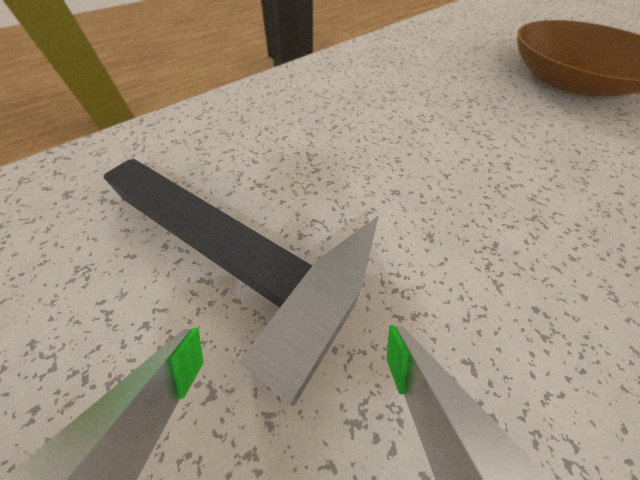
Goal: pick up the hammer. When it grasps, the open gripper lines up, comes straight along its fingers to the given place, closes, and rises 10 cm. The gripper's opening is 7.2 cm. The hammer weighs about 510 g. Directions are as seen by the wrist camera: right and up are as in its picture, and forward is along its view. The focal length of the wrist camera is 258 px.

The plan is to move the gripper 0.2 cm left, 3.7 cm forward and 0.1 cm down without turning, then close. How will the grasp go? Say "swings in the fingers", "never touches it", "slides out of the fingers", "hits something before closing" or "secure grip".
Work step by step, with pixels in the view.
Open fingertips: (229, 319) and (365, 317)
Their height above the table: 0.8 cm
Way in: clear.
The fingers overlap it by 4.0 cm from their tips.
Width at the pads: 4.6 cm
Once gripped, the pads press on it head-on.
Weight: about 510 g
Center of mass: (306, 299)
The pads can hold that.
Answer: secure grip

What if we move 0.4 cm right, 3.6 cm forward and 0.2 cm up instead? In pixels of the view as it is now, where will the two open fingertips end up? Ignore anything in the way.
(241, 313) and (377, 311)
